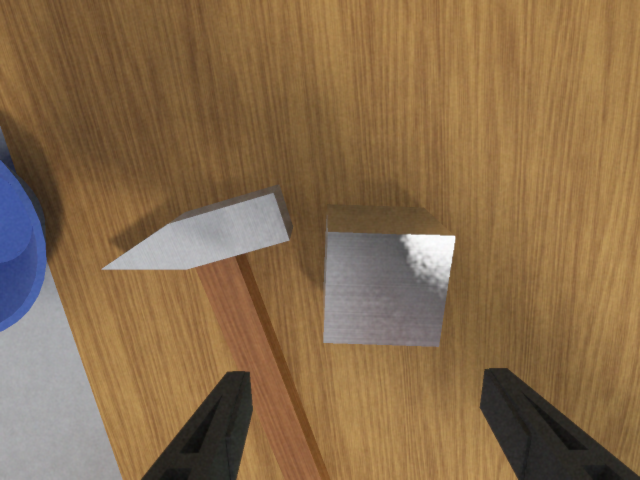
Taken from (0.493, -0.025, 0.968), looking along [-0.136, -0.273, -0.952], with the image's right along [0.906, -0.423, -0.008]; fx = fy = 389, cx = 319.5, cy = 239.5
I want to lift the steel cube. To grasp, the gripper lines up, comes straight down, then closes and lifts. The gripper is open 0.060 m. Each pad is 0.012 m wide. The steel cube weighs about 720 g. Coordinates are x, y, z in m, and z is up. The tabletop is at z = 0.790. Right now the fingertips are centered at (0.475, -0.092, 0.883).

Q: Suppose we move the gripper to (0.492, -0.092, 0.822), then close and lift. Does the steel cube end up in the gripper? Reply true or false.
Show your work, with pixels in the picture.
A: Open fingertips: (315, 276) and (464, 273)
Their height above the table: 0.032 m
Way in: clear.
The fingers overlap it by 0.013 m from their tips.
Width at the pads: 0.045 m
Once gripped, the pads press on it head-on.
Weight: about 720 g
Center of mass: (378, 269), 0.001 m horizontally from the middle of where it's gripped
The pads can hold that.
Answer: true
